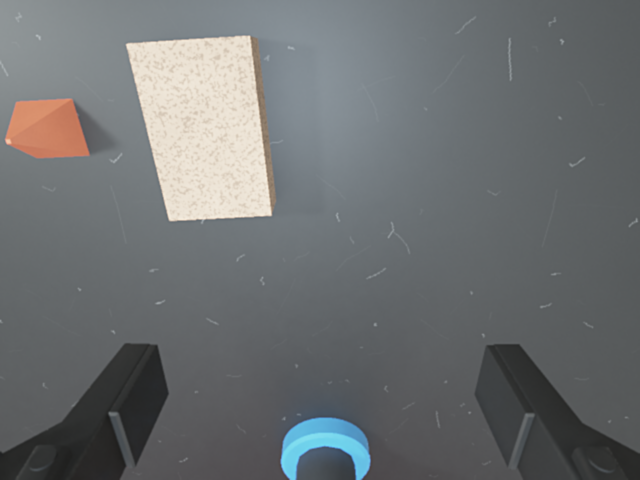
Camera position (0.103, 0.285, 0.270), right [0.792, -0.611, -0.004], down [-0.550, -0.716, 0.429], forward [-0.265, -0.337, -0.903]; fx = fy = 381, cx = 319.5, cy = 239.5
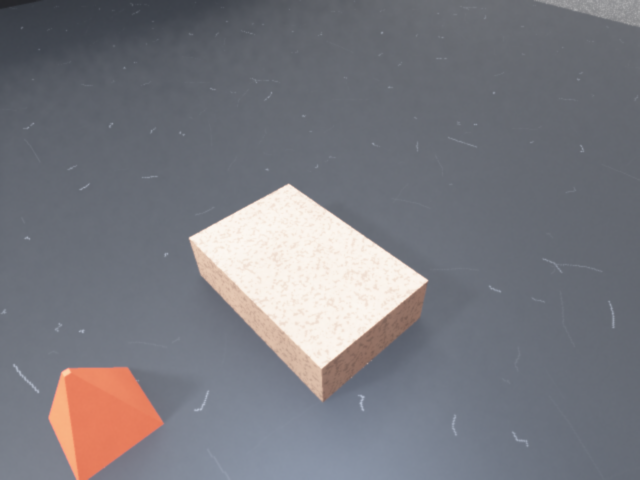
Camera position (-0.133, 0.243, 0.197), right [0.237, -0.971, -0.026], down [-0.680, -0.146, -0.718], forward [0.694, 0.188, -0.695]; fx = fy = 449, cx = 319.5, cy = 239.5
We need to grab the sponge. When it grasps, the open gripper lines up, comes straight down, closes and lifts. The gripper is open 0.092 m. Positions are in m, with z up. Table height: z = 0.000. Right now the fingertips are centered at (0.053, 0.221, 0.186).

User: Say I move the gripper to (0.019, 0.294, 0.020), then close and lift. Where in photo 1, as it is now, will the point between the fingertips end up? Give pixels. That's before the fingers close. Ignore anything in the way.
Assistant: (210, 134)

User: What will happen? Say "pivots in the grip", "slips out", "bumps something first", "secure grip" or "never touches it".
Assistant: secure grip
